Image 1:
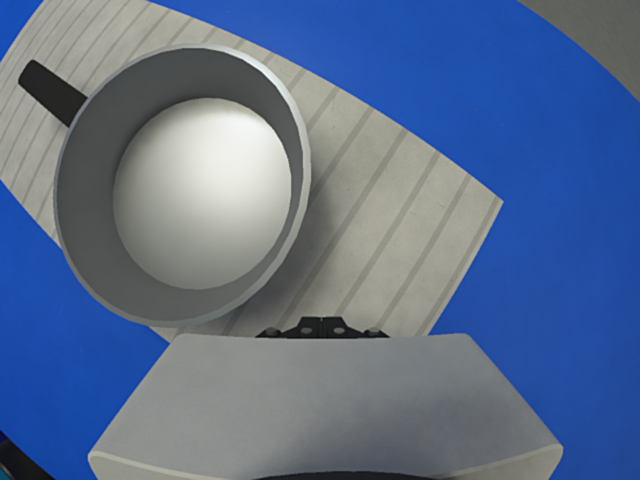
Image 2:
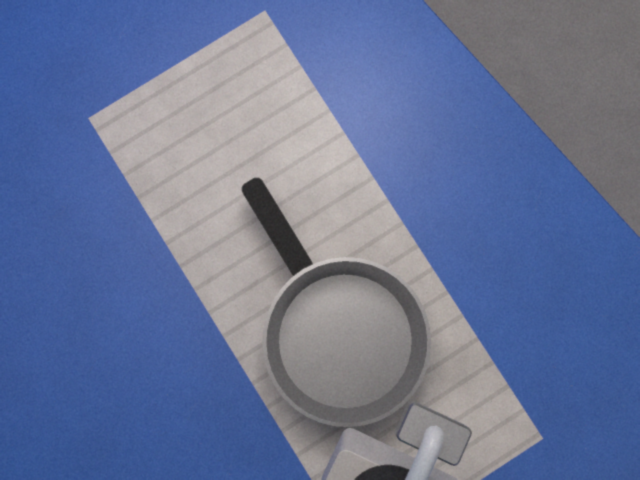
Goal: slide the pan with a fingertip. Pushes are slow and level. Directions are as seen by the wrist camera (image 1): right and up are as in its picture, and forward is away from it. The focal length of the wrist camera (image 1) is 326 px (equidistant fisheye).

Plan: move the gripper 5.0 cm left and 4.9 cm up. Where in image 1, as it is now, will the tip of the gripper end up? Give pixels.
[220, 239]

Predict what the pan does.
It slides along with almost no turn.
